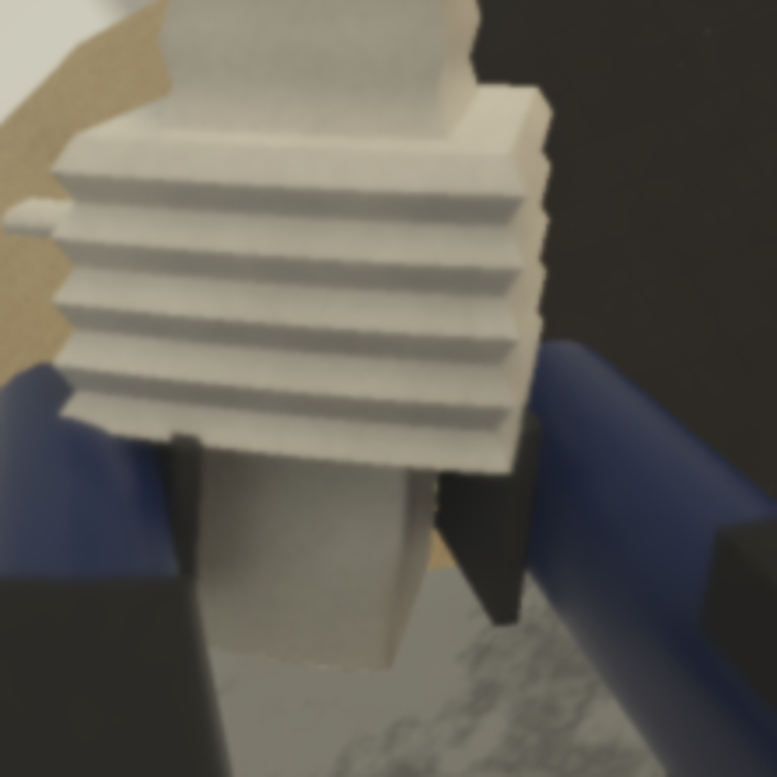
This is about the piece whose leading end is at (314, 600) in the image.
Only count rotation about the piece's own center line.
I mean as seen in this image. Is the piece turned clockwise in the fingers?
yes
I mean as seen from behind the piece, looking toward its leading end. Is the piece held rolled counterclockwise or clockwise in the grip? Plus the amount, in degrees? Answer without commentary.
23 deg clockwise
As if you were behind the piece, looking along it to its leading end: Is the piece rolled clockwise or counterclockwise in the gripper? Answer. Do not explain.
clockwise
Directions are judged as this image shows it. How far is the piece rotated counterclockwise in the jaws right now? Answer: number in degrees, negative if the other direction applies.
-23
